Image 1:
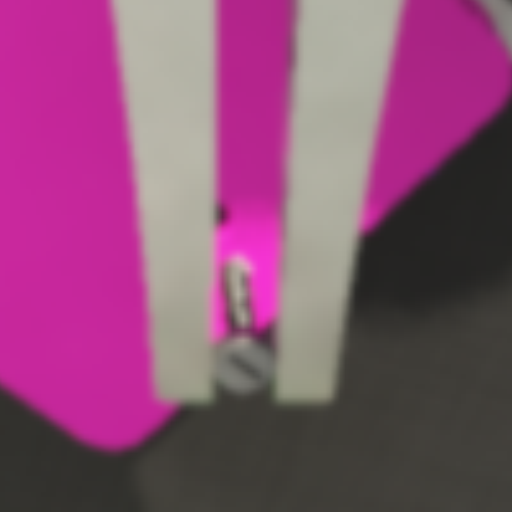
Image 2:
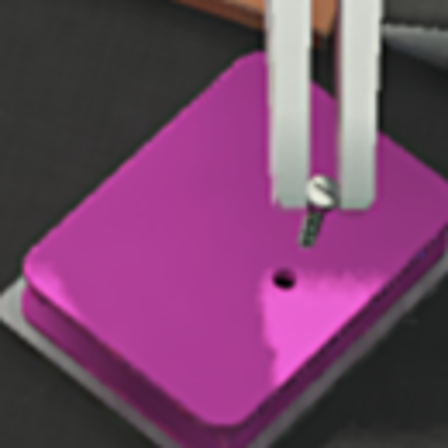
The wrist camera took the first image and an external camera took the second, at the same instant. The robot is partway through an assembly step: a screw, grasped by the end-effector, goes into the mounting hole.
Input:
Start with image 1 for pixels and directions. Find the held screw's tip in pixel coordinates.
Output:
(234, 270)
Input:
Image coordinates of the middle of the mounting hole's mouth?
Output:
(211, 220)
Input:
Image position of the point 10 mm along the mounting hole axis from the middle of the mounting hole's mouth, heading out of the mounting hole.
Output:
(211, 264)
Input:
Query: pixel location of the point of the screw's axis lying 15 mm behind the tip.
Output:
(243, 355)
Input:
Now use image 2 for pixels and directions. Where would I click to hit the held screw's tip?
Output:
(306, 241)
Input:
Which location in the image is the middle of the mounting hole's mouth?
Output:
(284, 279)
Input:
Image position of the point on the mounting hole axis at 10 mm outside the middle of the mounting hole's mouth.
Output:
(292, 247)
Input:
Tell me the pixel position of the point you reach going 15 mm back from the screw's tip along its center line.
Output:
(321, 196)
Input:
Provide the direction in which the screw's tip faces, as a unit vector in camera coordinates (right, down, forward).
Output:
[-0.01, 0.48, 0.88]
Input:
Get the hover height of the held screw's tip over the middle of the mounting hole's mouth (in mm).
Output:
11.5 mm
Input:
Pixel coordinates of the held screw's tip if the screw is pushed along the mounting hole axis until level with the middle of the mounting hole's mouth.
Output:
(297, 279)
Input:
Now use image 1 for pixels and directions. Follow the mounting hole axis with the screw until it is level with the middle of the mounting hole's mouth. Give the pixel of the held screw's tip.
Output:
(232, 219)
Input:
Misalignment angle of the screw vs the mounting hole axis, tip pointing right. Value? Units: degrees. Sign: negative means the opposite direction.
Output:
-2
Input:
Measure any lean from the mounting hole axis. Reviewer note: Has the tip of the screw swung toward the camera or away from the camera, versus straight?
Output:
The tip has swung 3° toward the camera.
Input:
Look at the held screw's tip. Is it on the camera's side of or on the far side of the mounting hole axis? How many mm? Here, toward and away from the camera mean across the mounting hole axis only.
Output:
camera's side, 0.1 mm
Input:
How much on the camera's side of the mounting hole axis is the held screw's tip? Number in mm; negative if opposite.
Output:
0.1
